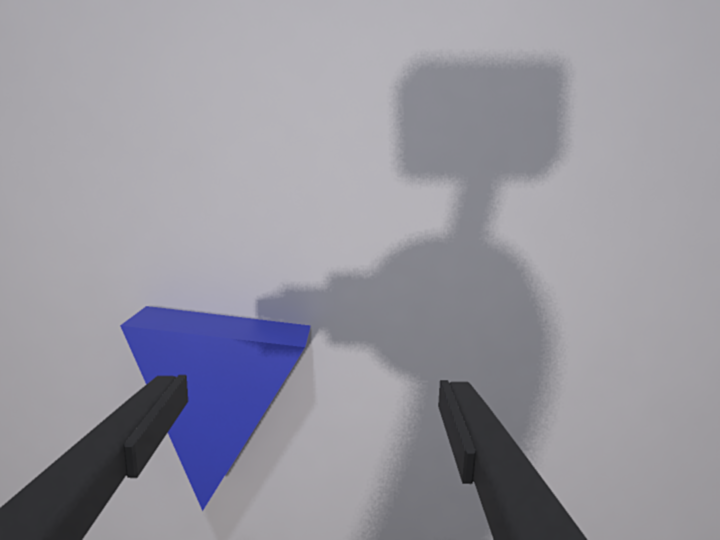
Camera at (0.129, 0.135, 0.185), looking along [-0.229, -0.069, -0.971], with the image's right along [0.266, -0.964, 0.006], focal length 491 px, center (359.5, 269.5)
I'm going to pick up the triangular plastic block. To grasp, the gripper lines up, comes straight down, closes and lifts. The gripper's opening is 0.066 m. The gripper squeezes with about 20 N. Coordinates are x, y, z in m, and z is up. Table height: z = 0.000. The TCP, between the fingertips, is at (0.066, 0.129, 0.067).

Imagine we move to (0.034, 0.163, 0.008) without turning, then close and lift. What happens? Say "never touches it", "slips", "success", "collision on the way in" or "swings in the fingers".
success
